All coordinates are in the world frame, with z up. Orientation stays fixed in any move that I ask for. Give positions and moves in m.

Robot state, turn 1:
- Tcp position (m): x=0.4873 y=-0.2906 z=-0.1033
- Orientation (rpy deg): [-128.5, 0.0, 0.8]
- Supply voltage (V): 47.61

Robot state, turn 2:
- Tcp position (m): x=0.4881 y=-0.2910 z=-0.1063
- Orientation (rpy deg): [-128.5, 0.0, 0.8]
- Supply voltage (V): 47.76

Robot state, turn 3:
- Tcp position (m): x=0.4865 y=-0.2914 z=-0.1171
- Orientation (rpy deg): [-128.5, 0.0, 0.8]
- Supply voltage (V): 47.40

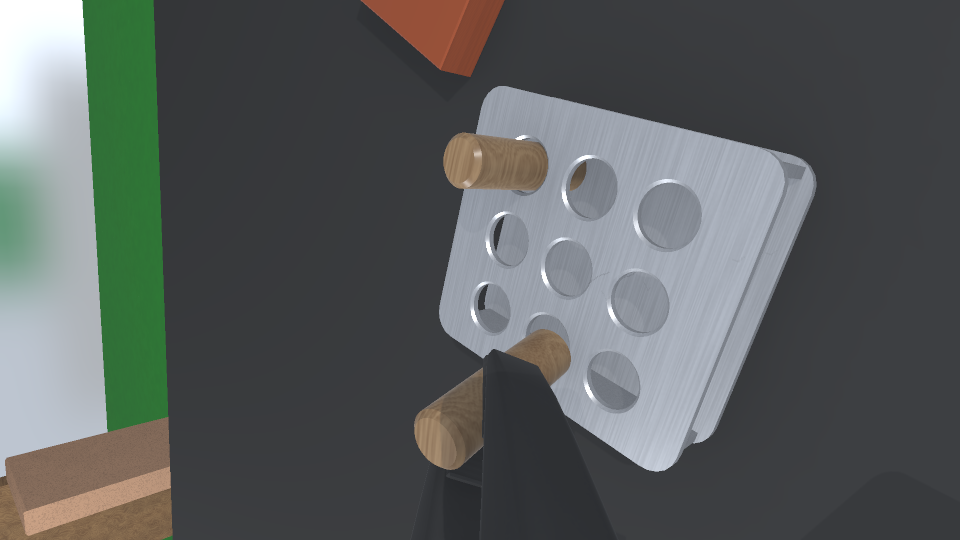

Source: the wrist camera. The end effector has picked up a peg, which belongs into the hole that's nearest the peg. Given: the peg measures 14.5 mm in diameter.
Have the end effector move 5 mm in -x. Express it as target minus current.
x=-0.0050 y=0.0000 z=0.0000
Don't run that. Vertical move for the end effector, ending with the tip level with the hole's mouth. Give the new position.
x=0.4865 y=-0.2914 z=-0.1219
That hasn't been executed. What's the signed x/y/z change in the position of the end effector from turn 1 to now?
x=-0.0008 y=-0.0008 z=-0.0138
